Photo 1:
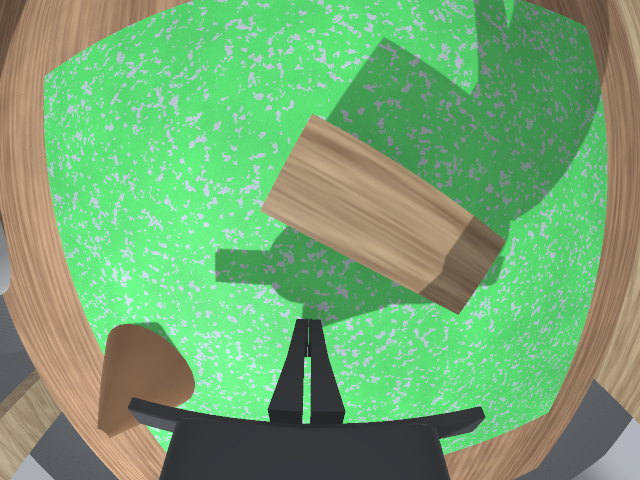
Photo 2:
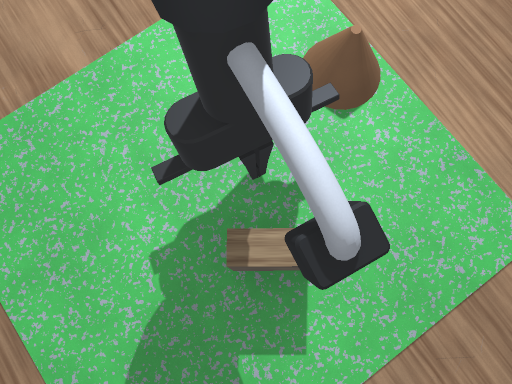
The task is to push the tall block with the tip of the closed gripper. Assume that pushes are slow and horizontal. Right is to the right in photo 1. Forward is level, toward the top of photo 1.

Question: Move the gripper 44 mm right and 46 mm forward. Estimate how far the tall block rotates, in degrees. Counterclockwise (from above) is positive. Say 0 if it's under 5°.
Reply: 23
